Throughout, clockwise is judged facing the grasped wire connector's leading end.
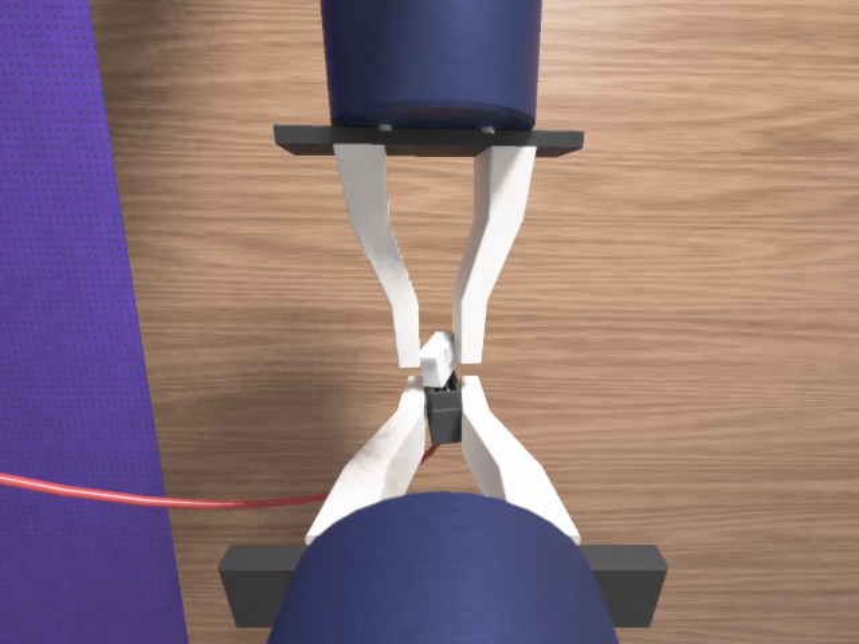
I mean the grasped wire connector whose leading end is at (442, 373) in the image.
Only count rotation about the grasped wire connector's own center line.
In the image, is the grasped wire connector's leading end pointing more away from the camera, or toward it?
away
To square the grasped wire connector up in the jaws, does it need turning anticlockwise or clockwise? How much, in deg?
clockwise, 29 degrees
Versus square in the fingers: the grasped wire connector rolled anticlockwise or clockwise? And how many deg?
anticlockwise, 29 degrees
